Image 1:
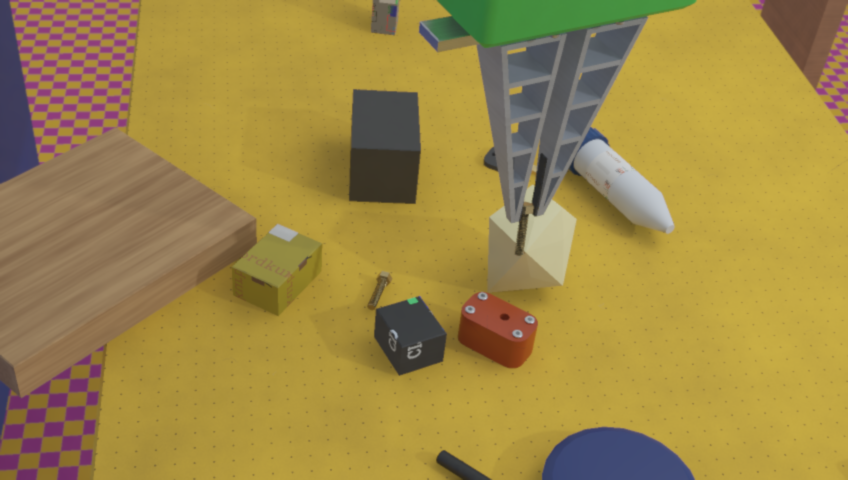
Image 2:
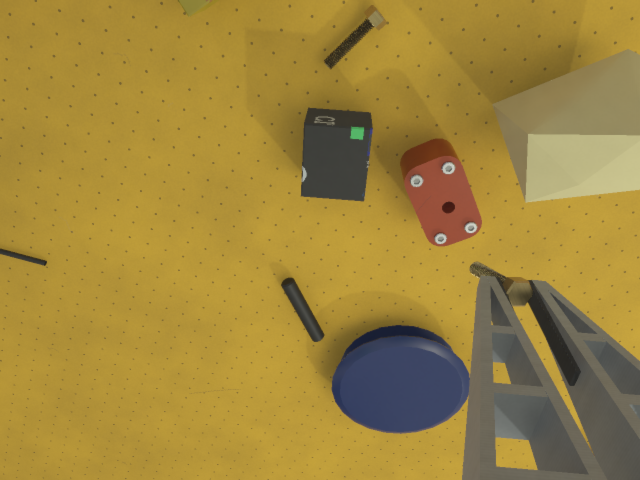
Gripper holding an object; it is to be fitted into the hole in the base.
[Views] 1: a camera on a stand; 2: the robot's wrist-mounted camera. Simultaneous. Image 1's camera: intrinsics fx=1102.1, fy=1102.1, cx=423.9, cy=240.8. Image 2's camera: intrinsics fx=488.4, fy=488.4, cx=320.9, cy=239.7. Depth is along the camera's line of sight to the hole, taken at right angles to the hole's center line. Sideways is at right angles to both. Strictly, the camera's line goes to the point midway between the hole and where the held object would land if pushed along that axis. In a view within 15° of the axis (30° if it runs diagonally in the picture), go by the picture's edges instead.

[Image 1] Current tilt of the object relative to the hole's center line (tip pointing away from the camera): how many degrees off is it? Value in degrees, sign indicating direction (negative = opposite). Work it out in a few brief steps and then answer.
Tip at [518, 254]
20 mm back along its center line: [523, 218]
If it were straight, that would be at [524, 225]
The difference has a component of 9.1 px farther from the camera
At about 1.23 px/mm, that's 9.1 / 1.23 = 7.4 mm
Its rear end leans asin(7.4 / 20) = 22° that way, so its tip points closer to the camera
Answer: -22

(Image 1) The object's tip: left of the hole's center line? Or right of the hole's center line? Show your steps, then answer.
Tip at [518, 254], hole at [504, 317]
Gap along the axis ≈ 45.3 mm
Pushed straight in, it lands at [507, 316]
Its miss has a component of 2.8 px right
Scale that way ≈ 1.84 px/mm
Offset = 2.8 / 1.84 = 1.5 mm
Answer: right
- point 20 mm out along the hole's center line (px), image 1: [509, 290]
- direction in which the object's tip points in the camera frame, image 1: [-0.10, 0.94, 0.32]
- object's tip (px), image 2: [475, 268]
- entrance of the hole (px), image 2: [448, 207]
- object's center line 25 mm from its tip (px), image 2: [515, 291]
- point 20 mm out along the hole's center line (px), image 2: [457, 230]
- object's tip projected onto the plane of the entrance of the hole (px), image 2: [452, 208]

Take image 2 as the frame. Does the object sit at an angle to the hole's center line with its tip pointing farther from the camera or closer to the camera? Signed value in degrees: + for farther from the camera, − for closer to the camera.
11

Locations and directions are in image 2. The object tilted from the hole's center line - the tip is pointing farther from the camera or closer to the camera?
farther
